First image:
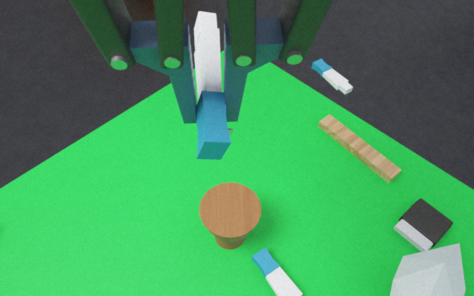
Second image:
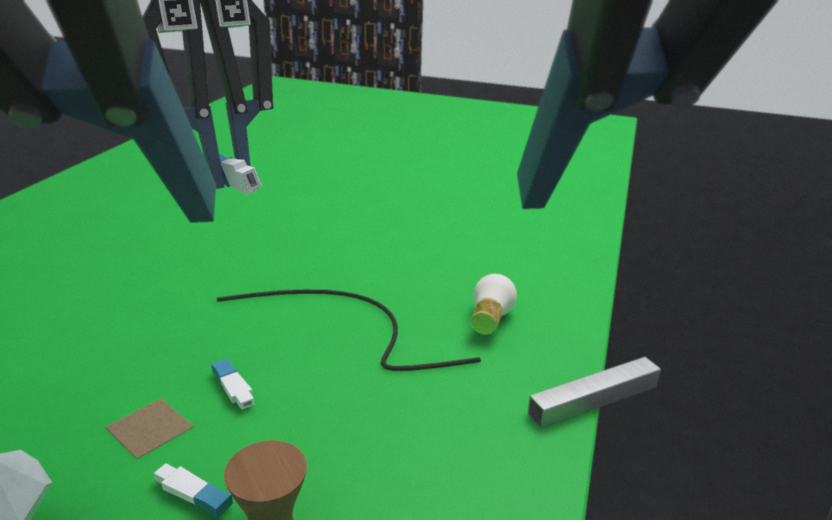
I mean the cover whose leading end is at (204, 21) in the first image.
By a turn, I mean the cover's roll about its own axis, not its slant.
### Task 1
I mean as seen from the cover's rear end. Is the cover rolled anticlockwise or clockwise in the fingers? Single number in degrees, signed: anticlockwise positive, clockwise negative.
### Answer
-14

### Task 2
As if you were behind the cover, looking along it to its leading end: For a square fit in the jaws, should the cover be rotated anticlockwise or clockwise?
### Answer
anticlockwise

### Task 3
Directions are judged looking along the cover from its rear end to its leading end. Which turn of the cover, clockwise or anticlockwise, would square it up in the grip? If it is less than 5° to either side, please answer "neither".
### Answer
anticlockwise

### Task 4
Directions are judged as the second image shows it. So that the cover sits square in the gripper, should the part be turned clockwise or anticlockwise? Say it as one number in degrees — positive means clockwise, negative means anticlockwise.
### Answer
14

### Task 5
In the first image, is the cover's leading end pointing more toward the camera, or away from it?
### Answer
away
